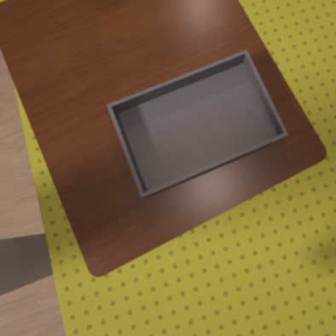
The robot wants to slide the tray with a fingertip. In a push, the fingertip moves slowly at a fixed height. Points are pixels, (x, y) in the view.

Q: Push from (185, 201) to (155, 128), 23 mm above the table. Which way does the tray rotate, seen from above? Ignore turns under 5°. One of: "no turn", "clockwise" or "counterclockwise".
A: clockwise
